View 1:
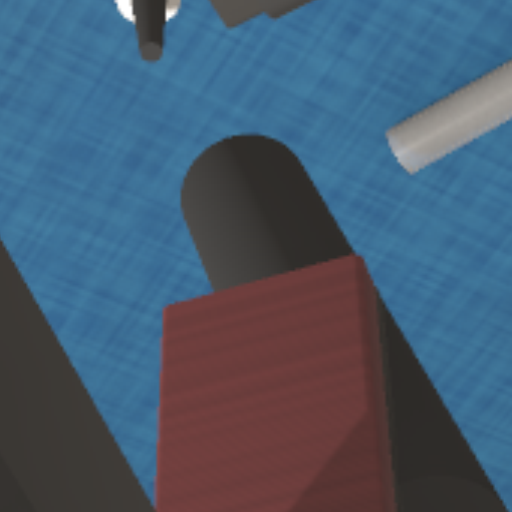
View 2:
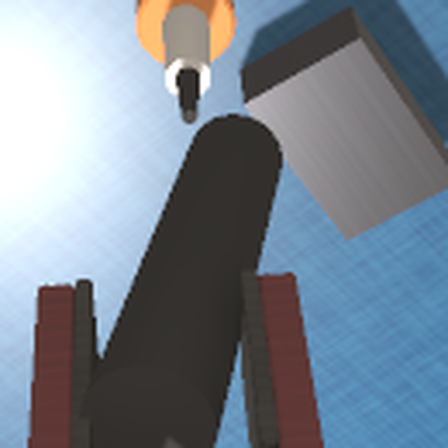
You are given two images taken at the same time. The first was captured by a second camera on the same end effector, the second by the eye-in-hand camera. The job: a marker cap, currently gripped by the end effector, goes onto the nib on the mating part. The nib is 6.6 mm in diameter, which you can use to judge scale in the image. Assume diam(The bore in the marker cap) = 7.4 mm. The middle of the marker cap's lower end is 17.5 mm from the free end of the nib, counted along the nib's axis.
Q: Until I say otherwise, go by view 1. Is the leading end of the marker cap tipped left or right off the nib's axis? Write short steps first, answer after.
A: Leading end at (244, 193)
10 mm back along its center line: (269, 243)
If it were straight, that would be at (253, 271)
The difference has a component of 17.8 px right
At about 13.27 px/mm, that's 17.8 / 13.27 = 1.3 mm
Its tail end leans asin(1.3 / 10) = 7° that way, so its leading end points left
Answer: Left

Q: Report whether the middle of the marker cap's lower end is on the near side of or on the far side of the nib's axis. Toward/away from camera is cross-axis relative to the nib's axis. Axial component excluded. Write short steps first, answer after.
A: View 1: leading end at (244, 193), nib at (151, 52)
View 2: leading end at (235, 157), nib at (189, 117)
Let g be the gap along the axis, d the offset away from view 1's camera, and s the offset to the right in view 1
s ≈ 6.7 mm
In view 1 it looks 11.6 mm out along the axis: 0.53 g + 0.85 d - 0.03 s = 11.6
In view 2 it looks 4.9 mm across the axis (right is positive): 0.96 d + 0.29 s = 4.9
Solving: g = 17.3 mm, d = 3.1 mm
Answer: Far side

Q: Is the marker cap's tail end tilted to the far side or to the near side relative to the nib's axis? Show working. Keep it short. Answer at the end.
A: Leading end at (244, 193)
10 mm back along its center line: (269, 243)
If it were straight, that would be at (253, 271)
The difference has a component of 23.1 px to the near side
At about 10.45 px/mm, that's 23.1 / 10.45 = 2.2 mm
Its tail end leans asin(2.2 / 10) = 13° that way, so its leading end points to the far side
Answer: Near side
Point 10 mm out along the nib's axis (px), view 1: (154, 116)
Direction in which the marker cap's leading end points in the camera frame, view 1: [-0.22, -0.33, 0.92]
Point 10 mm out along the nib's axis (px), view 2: (191, 162)
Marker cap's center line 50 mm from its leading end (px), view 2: (153, 409)
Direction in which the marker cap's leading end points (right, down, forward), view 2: [0.18, -0.35, 0.92]
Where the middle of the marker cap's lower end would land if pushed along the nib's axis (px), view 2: (228, 77)
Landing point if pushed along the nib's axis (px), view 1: (230, 75)

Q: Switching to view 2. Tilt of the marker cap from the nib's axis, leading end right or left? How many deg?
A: Right, 10°

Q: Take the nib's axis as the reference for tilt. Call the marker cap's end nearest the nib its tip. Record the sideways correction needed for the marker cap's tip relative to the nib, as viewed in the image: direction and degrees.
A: Left, 10°
